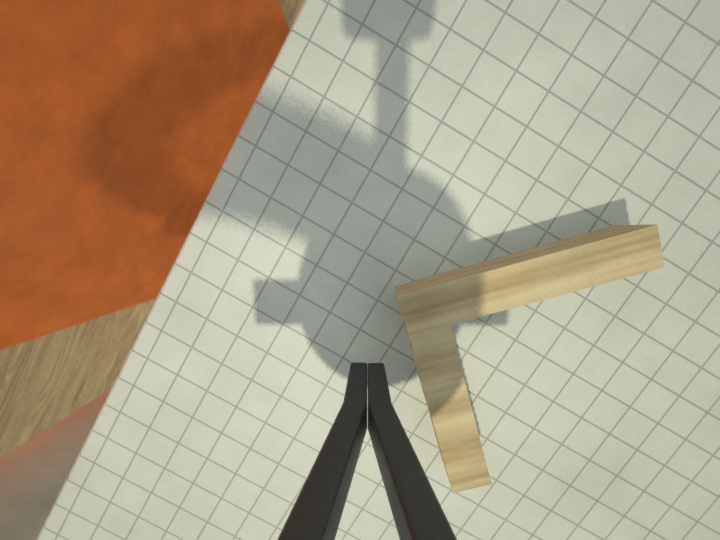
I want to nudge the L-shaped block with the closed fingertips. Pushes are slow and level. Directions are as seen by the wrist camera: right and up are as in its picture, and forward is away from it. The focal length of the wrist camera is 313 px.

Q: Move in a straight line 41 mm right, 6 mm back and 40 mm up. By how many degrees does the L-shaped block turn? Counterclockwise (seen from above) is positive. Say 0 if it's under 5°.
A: -18
